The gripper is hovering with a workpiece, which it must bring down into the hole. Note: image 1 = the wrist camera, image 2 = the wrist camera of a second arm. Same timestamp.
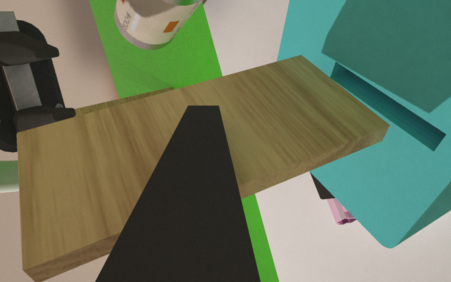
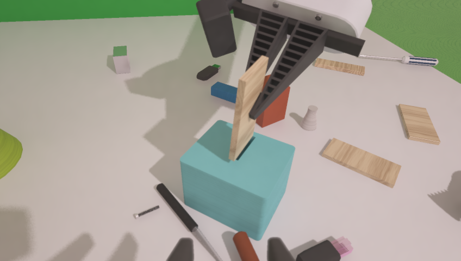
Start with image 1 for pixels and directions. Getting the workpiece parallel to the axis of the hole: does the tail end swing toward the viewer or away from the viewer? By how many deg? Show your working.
If it were straight, the workpiece would be seen about 45° from end-on
It's seen about 51° from end-on
Its tail end leans 51 - 45 = 6° away from the viewer, so its leading end points toward the viewer
Answer: 6 degrees toward
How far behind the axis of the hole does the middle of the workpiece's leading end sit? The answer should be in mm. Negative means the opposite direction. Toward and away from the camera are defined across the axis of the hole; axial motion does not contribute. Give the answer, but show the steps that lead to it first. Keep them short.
Image 1: leading end at [338, 93], hole at [379, 101]
Image 2: leading end at [241, 146], hole at [244, 147]
Let g be the gap along the axis, d the offset away from image 1's camera, and s the offset downward in image 1
s ≈ -5.4 mm
In image 1 it looks 8.3 mm out along the axis: 0.63 g + 0.78 d + 0.04 s = 8.3
In image 2 it looks 0.2 mm out along the axis: 0.75 g - 0.61 d + 0.28 s = 0.2
Solving: g = 6.7 mm, d = 5.5 mm
Answer: 5.5
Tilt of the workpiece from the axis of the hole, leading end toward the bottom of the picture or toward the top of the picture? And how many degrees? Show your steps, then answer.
Leading end at [338, 93]
50 mm back along its center line: [149, 155]
If it were straight, that would be at [152, 150]
The difference has a component of 3.7 px toward the bottom of the picture
At about 4.96 px/mm, that's 3.7 / 4.96 = 0.7 mm
Its tail end leans asin(0.7 / 50) = 1° that way, so its leading end points toward the top of the picture
Answer: 1 degree up
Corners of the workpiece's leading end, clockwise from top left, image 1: [301, 54], [390, 124], [383, 140], [299, 69]
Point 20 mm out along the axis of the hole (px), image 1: [320, 122]
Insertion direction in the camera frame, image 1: [0.86, -0.28, 0.42]
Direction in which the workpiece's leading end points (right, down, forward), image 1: [0.90, -0.31, 0.31]
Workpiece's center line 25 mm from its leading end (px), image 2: [245, 124]
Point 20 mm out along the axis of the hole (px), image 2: [246, 128]
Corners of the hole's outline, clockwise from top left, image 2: [250, 135], [255, 137], [238, 160], [232, 158]
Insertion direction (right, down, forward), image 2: [-0.03, 0.78, 0.62]
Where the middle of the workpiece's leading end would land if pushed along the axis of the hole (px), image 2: [240, 152]
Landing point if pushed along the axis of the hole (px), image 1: [356, 87]
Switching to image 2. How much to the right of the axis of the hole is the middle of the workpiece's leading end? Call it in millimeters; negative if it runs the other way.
-2.7
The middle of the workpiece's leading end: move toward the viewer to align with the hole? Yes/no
No
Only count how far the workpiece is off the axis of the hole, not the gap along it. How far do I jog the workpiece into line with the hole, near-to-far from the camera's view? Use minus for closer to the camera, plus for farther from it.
+7.2 mm
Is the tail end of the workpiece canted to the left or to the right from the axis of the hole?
Right
